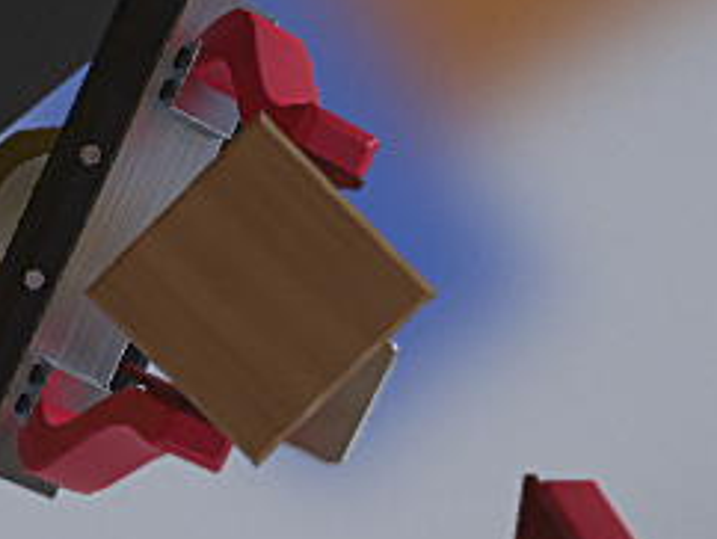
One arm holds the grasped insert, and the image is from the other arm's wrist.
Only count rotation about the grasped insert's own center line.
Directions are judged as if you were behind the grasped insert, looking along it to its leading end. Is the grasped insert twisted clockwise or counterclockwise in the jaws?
Counterclockwise
